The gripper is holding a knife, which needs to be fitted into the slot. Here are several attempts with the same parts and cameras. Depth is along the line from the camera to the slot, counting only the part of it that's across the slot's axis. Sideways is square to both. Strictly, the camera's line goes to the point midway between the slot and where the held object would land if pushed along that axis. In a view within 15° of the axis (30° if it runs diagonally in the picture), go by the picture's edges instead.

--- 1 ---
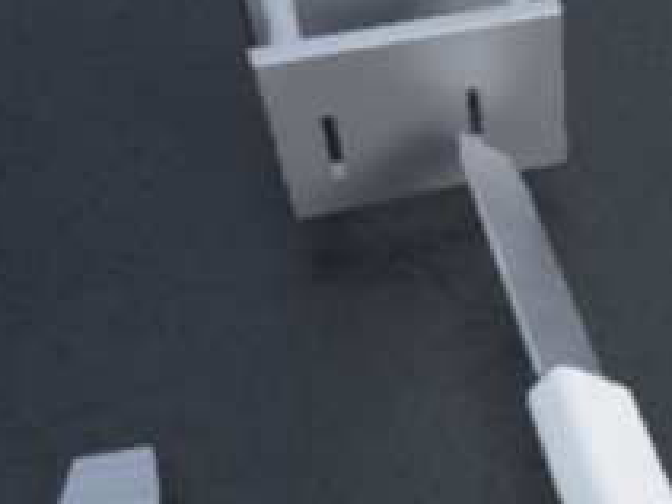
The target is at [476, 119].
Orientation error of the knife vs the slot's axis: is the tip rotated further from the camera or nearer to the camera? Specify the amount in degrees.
Further, 6.5°

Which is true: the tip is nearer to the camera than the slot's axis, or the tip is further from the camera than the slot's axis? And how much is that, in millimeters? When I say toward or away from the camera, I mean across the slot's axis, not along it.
Further, 0.1 mm
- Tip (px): [483, 145]
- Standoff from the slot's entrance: 6.6 mm

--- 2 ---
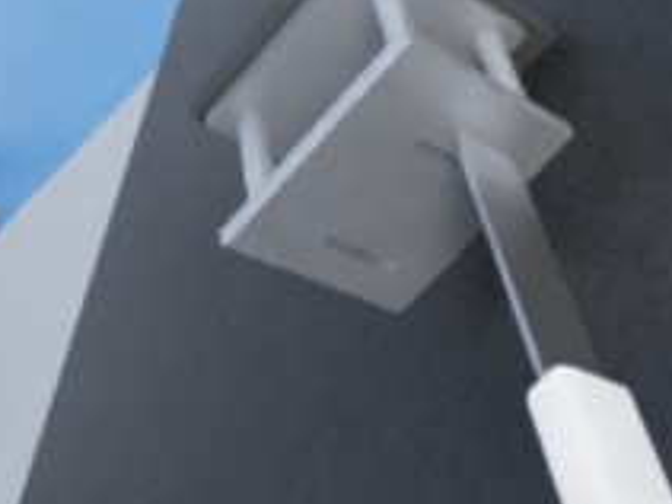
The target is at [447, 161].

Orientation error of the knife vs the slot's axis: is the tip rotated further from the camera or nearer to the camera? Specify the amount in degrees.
0.0°

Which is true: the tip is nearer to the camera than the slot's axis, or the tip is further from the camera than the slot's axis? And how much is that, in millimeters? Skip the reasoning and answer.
Nearer, 1.8 mm
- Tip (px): [483, 145]
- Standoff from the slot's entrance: 1.3 mm

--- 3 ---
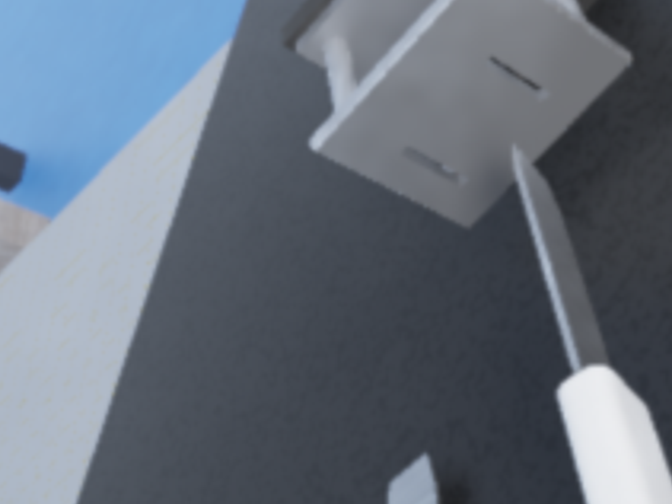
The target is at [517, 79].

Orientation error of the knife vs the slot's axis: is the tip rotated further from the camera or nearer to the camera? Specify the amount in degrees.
Further, 2.3°

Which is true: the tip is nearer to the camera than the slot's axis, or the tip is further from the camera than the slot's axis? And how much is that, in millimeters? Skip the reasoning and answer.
Further, 4.3 mm
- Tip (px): [529, 164]
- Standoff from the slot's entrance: 20.1 mm

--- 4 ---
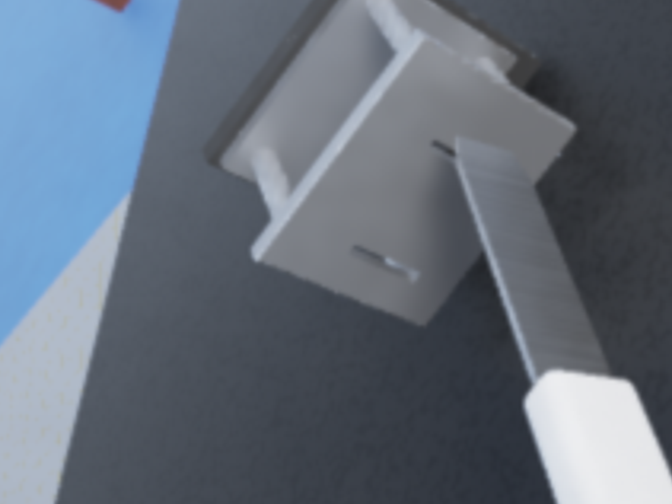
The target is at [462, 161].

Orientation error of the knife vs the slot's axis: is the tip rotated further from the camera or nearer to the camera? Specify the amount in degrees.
Nearer, 5.5°

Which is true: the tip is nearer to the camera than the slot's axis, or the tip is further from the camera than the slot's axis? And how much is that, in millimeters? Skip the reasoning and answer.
Nearer, 7.8 mm
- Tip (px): [483, 145]
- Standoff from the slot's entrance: 11.0 mm

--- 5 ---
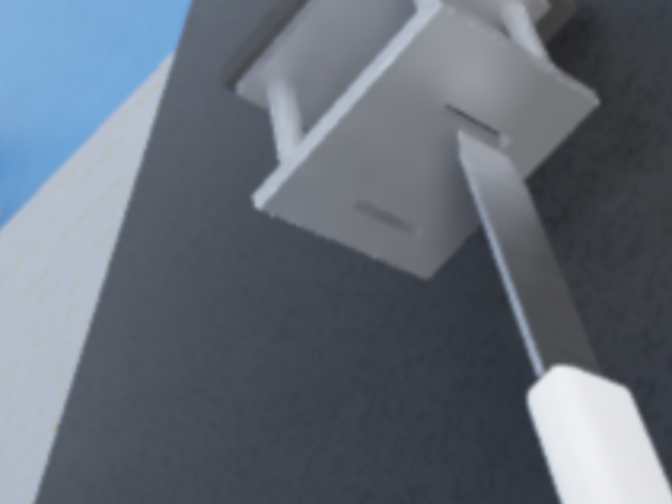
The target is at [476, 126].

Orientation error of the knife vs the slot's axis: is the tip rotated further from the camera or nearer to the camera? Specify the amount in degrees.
0.0°

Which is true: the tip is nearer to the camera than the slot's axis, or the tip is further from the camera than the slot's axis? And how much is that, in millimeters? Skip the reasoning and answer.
0.0 mm
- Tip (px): [483, 145]
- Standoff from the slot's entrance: 5.5 mm
